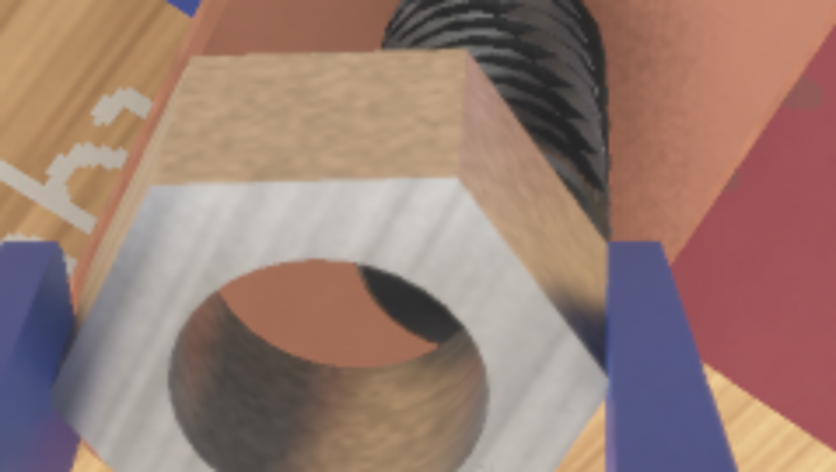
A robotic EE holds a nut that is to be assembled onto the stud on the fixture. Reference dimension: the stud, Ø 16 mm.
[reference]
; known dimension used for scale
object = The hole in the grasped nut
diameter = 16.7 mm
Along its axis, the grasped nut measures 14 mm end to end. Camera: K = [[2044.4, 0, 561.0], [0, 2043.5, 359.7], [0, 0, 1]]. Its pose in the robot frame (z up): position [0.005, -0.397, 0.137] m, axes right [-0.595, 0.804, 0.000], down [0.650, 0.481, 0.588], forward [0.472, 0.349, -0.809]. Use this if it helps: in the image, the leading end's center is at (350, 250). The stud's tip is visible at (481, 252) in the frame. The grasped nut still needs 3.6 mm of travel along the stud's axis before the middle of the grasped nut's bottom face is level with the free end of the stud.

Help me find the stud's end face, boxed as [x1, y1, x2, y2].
[359, 147, 602, 350]
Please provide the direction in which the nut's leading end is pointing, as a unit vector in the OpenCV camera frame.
[0.00, -0.59, 0.81]
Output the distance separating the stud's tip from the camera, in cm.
12.2 cm
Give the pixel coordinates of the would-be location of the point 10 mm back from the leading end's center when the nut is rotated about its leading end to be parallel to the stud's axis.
(334, 352)
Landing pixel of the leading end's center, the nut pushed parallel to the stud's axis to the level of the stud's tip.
(355, 217)
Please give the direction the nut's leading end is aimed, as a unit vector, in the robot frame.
[0.00, 0.00, -1.00]
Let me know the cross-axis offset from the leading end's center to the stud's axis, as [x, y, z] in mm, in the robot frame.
[-2.4, 7.4, 0.0]
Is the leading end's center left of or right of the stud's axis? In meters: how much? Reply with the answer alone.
0.0076 m left
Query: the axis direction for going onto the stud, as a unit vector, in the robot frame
[0.00, 0.00, -1.00]
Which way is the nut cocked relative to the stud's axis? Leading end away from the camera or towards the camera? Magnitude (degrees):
0°
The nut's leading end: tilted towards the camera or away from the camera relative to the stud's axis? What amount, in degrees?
0°
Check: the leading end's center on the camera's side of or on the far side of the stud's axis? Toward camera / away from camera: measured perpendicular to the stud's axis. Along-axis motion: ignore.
Camera's side
